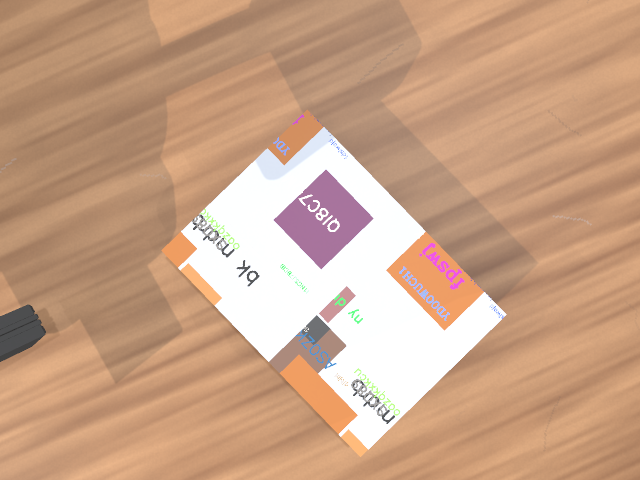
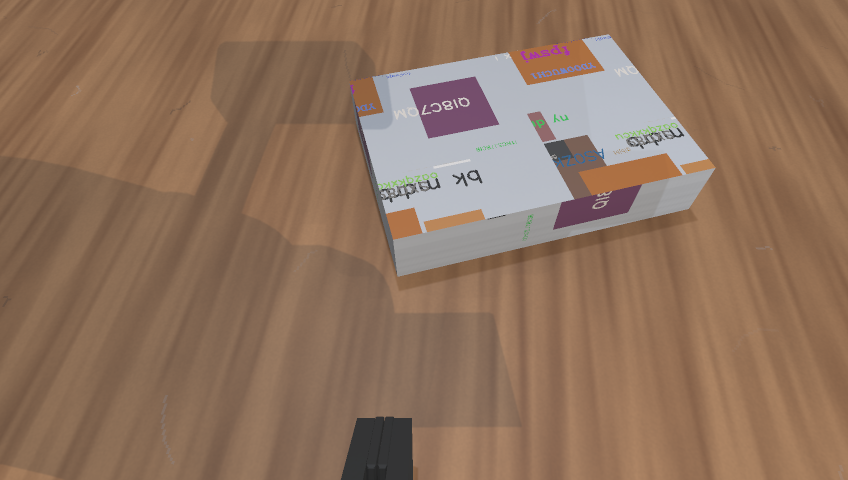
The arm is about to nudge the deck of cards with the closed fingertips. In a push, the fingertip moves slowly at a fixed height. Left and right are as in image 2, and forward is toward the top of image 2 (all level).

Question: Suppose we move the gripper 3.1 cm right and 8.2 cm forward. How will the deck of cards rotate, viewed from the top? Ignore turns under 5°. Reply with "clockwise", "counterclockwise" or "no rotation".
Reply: clockwise
